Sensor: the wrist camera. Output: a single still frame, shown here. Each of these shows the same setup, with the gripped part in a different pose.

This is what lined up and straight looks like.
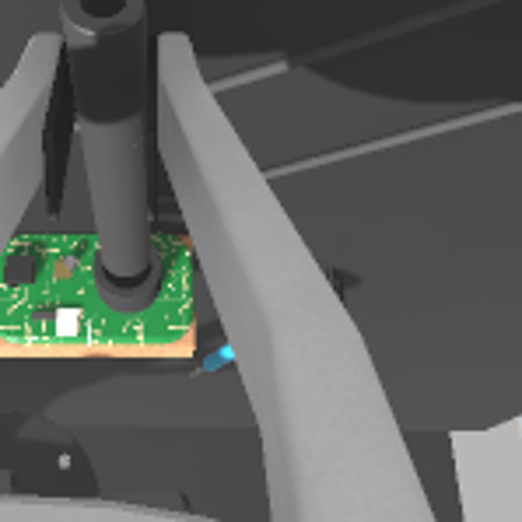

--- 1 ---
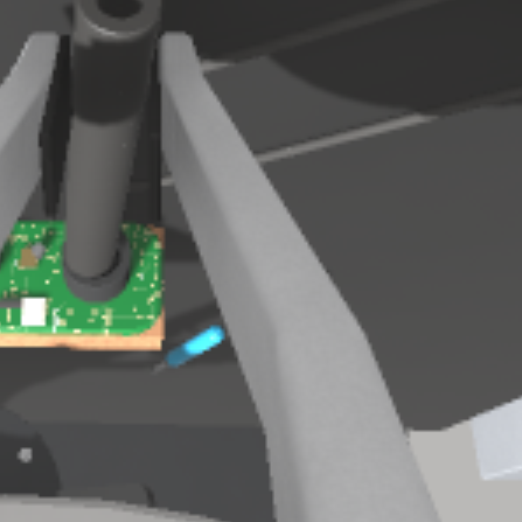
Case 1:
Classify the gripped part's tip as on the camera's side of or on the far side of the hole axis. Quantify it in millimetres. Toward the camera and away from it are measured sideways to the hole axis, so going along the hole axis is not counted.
Camera's side, 1.1 mm
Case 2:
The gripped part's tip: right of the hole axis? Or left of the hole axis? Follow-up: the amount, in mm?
Left, 2.2 mm
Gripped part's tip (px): [89, 252]
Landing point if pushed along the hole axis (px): [89, 256]

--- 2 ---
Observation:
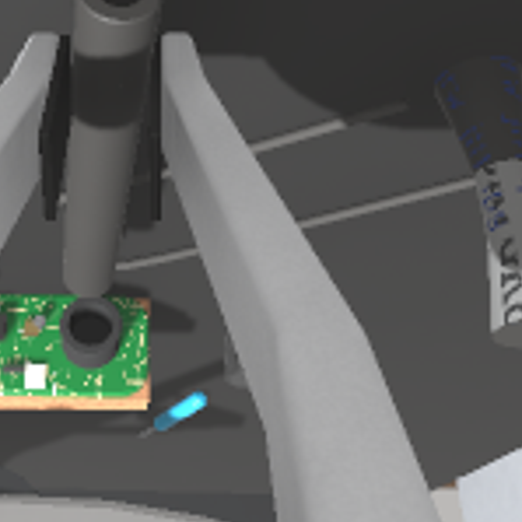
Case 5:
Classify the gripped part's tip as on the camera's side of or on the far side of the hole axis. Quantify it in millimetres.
Camera's side, 4.2 mm
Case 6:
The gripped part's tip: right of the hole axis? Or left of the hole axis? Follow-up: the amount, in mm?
Left, 0.6 mm
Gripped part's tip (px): [88, 273]
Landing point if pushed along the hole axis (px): [89, 335]

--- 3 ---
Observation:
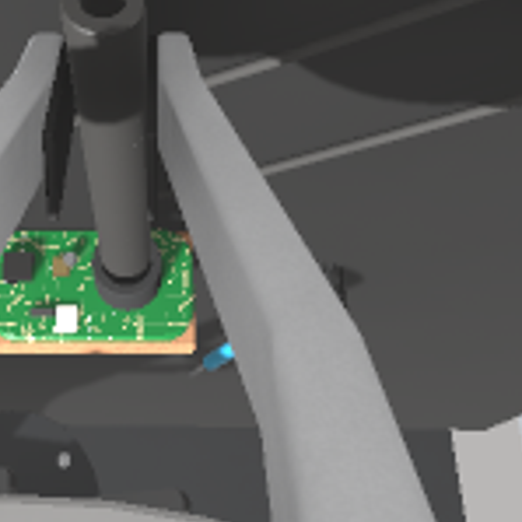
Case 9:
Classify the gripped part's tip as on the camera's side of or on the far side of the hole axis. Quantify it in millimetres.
Far side, 0.1 mm
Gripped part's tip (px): [126, 252]
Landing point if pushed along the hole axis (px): [126, 261]

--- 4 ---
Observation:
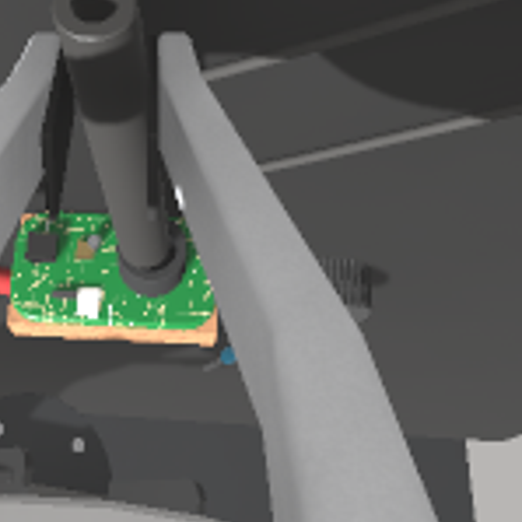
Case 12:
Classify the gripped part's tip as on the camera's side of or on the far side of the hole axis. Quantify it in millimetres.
Far side, 0.1 mm
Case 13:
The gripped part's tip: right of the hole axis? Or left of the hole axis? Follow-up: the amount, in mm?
Left, 2.4 mm
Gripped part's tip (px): [144, 243]
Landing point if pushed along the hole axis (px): [144, 246]

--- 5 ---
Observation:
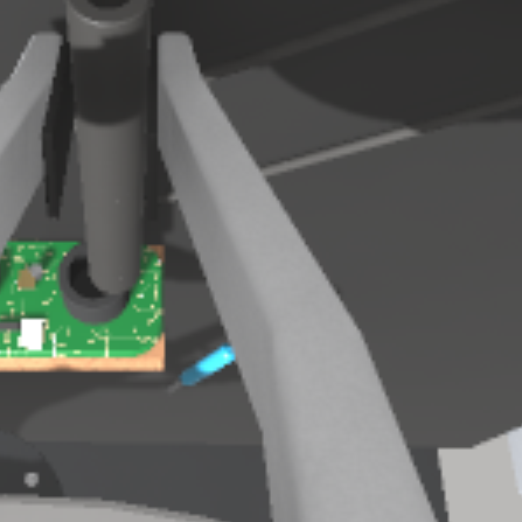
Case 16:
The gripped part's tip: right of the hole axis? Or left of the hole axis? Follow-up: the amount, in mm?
Right, 6.7 mm
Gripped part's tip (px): [114, 269]
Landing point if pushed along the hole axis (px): [115, 271]

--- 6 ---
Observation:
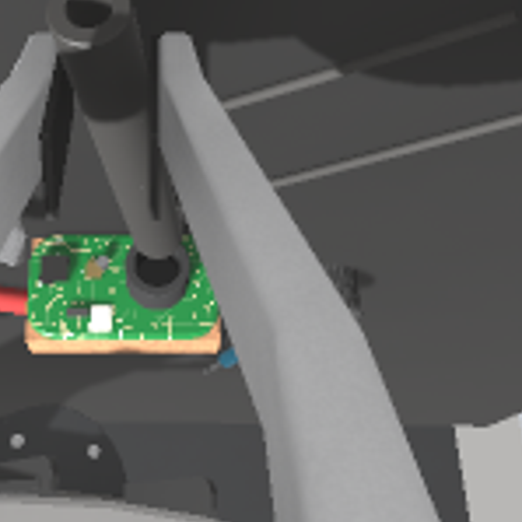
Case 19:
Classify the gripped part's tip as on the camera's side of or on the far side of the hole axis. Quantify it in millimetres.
Far side, 0.1 mm
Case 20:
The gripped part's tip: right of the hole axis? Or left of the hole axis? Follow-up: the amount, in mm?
Right, 0.1 mm
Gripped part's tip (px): [157, 234]
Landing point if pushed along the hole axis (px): [157, 263]

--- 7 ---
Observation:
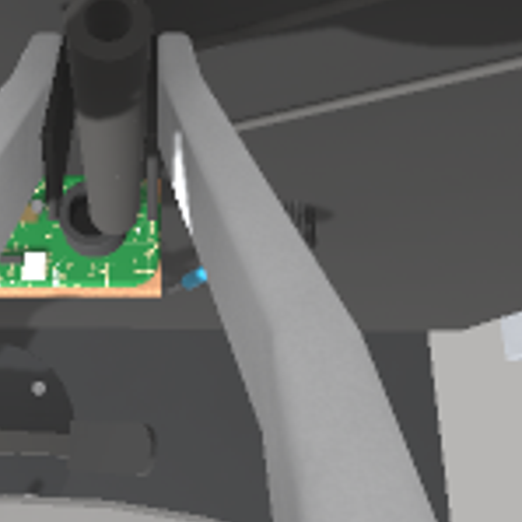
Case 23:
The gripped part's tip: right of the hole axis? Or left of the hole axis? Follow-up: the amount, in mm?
Right, 7.1 mm
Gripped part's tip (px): [114, 210]
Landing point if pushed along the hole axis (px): [114, 211]
